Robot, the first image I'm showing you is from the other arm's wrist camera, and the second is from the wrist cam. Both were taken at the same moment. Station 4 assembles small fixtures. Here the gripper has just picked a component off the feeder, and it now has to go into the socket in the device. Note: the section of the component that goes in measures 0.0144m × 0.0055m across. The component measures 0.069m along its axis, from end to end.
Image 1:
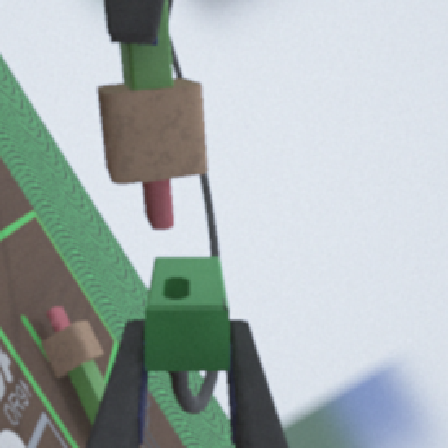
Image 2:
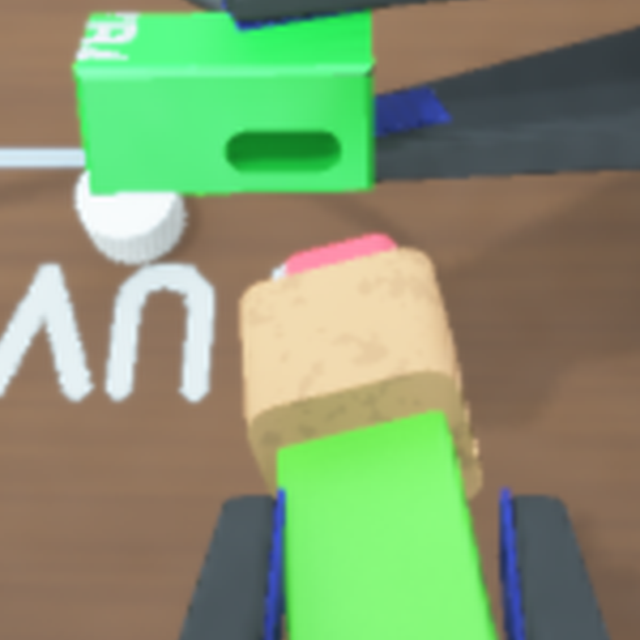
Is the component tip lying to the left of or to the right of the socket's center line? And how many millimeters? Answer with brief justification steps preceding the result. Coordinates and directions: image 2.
Tip at (340, 260), socket at (283, 151)
Gap along the axis ≈ 19.0 mm
Pushed straight in, it lands at (340, 174)
Its miss has a component of 57.5 px to the right
Scale that way ≈ 7.53 px/mm
Offset = 57.5 / 7.53 = 7.6 mm
=> 7.6 mm right
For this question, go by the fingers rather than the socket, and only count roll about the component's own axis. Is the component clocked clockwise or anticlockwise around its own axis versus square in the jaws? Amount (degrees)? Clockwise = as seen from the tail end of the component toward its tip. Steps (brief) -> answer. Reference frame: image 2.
Across its tip, its midline runs from (286, 273) to (393, 246)
Square in the fingers, that would run from (285, 264) to (395, 255)
So it's rolled about 12° anticlockwise
=> 12° anticlockwise
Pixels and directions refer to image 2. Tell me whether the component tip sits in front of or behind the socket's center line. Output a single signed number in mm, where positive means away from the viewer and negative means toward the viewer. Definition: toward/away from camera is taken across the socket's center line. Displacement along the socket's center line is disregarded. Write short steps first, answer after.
Image 2: tip at (340, 260), socket at (283, 151)
Image 1: tip at (159, 220), socket at (176, 287)
Let g be the gap along the axis, d the offset away from image 2's camera, and s the offset to the right in image 2
s ≈ 7.6 mm
In image 2 it looks 12.8 mm out along the axis: 0.54 g + 0.84 d - 0.03 s = 12.8
In image 1 it looks 15.2 mm out along the axis: 0.94 g + 0.02 d - 0.35 s = 15.2
Solving: g = 18.9 mm, d = 3.3 mm
=> 3.3
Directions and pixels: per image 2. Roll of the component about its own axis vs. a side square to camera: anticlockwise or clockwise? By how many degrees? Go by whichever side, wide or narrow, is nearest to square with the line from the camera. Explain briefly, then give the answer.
Across its tip, its midline runs from (286, 273) to (393, 246)
Square to the camera, that would run from (285, 268) to (394, 251)
So it's rolled about 7° anticlockwise
=> 7° anticlockwise
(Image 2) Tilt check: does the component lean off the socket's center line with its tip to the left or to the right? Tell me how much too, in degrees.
5° left
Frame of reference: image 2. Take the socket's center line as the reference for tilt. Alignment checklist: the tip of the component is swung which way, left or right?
left
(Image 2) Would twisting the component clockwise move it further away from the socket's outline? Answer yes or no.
No
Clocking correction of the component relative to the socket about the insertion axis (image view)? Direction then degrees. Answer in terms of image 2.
CW 13 deg
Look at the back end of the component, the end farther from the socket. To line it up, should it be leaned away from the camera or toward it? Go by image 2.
Toward it
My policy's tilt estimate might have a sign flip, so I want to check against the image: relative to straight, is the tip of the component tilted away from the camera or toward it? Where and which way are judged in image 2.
The tip is tilted toward the camera.
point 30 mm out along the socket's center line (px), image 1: (176, 169)
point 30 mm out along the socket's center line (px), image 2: (274, 292)
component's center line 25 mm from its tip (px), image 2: (361, 411)
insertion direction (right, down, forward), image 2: [-0.03, -0.47, 0.88]
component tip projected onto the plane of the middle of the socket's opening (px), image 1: (160, 299)
